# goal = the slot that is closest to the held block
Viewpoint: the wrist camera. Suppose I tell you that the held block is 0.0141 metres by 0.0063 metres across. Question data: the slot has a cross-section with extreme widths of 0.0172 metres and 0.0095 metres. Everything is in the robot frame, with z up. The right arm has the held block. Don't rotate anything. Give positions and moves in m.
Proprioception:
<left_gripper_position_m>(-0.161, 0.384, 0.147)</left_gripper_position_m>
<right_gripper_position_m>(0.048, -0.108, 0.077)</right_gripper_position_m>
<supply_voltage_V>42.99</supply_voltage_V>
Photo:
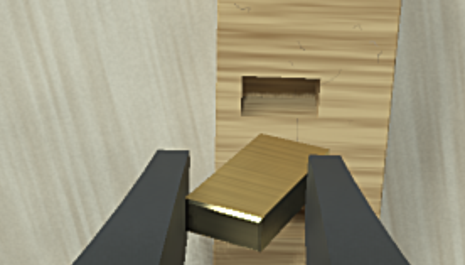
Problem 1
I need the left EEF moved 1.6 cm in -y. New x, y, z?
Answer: (-0.161, 0.368, 0.147)
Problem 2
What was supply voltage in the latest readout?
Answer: 42.99 V
